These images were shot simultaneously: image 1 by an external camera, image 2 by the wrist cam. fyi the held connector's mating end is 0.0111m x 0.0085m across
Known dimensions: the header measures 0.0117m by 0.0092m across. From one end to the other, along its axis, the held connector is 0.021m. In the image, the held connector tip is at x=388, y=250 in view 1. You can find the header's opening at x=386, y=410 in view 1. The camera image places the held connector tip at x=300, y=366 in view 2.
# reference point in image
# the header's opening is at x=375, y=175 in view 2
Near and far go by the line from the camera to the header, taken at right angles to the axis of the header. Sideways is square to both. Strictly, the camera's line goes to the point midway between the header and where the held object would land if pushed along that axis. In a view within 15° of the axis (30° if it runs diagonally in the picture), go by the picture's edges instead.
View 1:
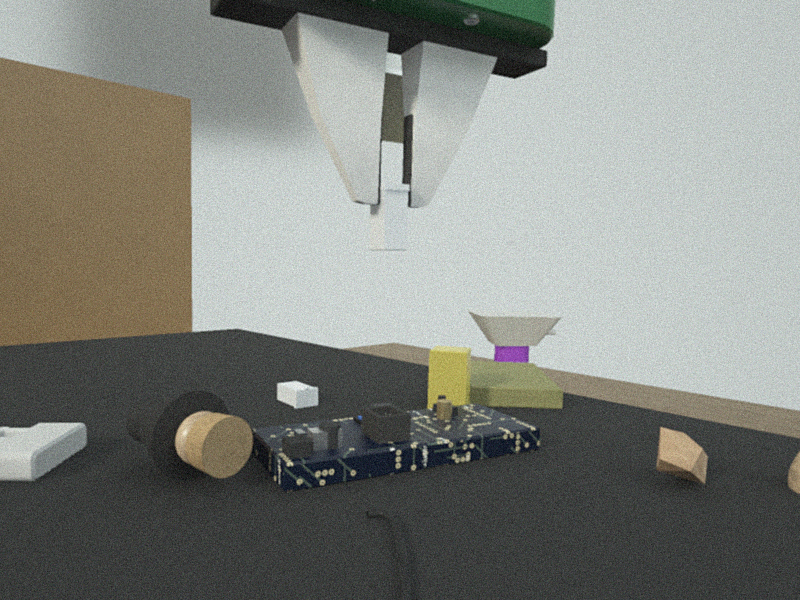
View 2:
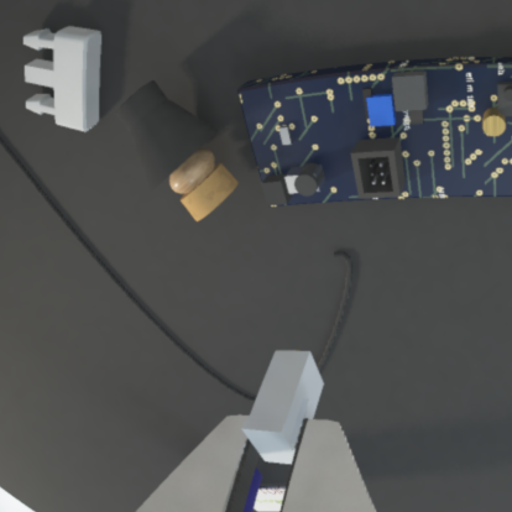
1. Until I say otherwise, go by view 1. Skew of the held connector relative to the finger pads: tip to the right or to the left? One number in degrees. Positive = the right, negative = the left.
+1.2

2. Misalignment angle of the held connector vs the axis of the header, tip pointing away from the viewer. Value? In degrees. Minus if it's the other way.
+0.6

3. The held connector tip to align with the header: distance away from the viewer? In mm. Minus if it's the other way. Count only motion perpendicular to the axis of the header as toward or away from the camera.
+17

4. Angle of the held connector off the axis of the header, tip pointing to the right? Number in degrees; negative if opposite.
+1.1
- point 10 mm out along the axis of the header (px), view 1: x=386, y=384
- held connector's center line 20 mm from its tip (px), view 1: x=388, y=189
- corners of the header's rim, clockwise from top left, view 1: x=368, y=408, x=389, y=406, x=404, y=413, x=382, y=416
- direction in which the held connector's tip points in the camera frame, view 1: [-0.01, 0.99, 0.10]
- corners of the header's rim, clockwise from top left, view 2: x=357, y=158, x=388, y=156, x=393, y=191, x=363, y=193
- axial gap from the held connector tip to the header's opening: 59 mm
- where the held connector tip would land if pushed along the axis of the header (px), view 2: x=356, y=219
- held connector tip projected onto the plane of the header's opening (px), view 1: x=384, y=423
